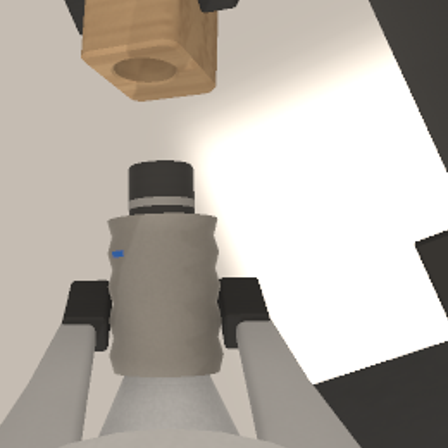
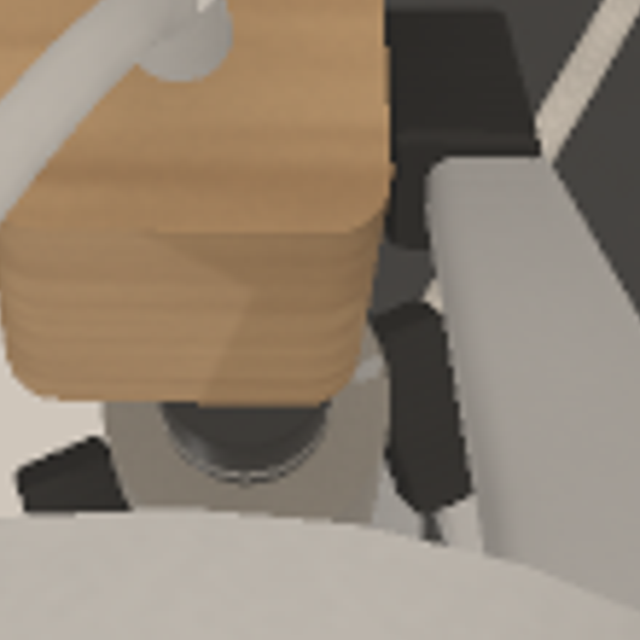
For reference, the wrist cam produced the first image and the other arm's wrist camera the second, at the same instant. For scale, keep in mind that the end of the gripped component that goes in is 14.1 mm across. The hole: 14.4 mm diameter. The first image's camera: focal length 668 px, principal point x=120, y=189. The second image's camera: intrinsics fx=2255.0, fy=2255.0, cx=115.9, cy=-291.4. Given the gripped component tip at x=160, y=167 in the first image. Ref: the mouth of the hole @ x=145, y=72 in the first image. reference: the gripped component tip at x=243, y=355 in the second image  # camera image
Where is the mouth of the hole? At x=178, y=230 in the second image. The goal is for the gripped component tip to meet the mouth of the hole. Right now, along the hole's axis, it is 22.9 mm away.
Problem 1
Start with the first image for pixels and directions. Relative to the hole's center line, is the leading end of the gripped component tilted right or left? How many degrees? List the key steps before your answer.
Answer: Leading end at x=160, y=167
50 mm back along its center line: x=167, y=407
If it were straight, that would be at x=149, y=409
The difference has a component of 18.6 px right
At about 4.98 px/mm, that's 18.6 / 4.98 = 3.7 mm
Its tail end leans asin(3.7 / 50) = 4° that way, so its leading end points left
So: 4 degrees left
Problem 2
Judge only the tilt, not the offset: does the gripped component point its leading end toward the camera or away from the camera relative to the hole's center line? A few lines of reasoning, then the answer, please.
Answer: If it were straight, the gripped component would be seen about 74° from end-on
It's seen about 78° from end-on
Its tail end leans 78 - 74 = 4° away from the camera, so its leading end points toward the camera
So: Toward
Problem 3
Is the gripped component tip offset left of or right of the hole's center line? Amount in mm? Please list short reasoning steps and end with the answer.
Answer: Leading end at x=160, y=167, hole at x=145, y=72
Gap along the axis ≈ 22.9 mm
Pushed straight in, it lands at x=164, y=68
Its miss has a component of 19.6 px right
Scale that way ≈ 4.43 px/mm
Offset = 19.6 / 4.43 = 4.4 mm
So: 4.4 mm right
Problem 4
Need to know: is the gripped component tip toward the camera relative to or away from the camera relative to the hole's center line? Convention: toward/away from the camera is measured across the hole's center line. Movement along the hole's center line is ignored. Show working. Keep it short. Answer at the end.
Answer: The first image: leading end at x=160, y=167, hole at x=145, y=72
The second image: leading end at x=243, y=355, hole at x=178, y=230
Let g be the gap along the axis, d the offset away from the first image's camera, and s the offset to the right in the first image
s ≈ 4.4 mm
In the first image it looks 20.0 mm out along the axis: 0.92 g + 0.4 d - 0.01 s = 20.0
In the second image it looks 9.4 mm out along the axis: 0.4 g - 0.83 d - 0.38 s = 9.4
Solving: g = 22.8 mm, d = -2.3 mm
So: Toward
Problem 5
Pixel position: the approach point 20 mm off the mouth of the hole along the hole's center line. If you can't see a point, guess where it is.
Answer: x=140, y=156
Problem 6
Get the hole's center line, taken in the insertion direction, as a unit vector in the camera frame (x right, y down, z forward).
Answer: [0.06, -0.97, 0.23]
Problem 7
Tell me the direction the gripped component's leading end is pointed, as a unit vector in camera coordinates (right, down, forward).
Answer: [-0.02, -0.98, 0.17]
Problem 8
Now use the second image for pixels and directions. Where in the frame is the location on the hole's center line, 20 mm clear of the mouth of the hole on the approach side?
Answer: x=177, y=337
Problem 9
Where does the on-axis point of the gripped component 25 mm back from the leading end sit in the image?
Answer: x=247, y=435
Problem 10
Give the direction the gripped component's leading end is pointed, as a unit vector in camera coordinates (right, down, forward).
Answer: [-0.06, -0.52, -0.85]
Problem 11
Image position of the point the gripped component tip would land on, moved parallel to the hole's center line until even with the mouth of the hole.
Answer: x=251, y=235
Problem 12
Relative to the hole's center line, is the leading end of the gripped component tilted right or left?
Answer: Left
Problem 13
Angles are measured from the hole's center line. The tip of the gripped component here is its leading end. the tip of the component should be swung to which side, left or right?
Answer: right
